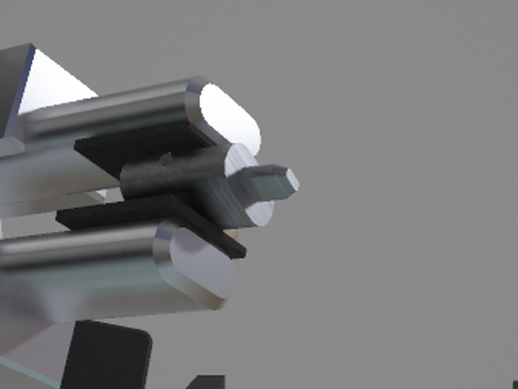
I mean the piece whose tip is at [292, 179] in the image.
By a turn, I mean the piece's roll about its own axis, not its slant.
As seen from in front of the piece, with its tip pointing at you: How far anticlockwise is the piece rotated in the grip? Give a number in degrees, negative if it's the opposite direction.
-17
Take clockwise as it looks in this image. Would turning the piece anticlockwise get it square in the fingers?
Yes
